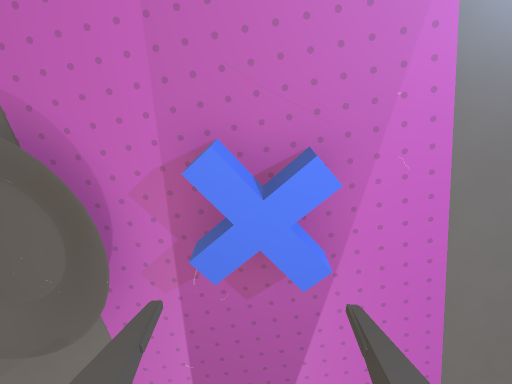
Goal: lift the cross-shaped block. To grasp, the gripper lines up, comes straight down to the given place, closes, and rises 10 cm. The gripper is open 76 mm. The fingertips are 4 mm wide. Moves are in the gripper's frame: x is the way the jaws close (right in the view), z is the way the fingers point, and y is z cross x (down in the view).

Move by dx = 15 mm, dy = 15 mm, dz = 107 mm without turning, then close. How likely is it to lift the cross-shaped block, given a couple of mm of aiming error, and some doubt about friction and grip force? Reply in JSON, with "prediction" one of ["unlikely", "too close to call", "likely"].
{"prediction": "too close to call"}

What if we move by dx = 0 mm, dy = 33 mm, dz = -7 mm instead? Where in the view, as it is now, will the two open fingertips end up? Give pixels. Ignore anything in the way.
[165, 376] and [340, 379]

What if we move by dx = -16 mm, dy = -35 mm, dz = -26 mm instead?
[67, 269] and [331, 274]

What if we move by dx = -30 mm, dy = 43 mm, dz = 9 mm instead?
[116, 359] and [268, 362]
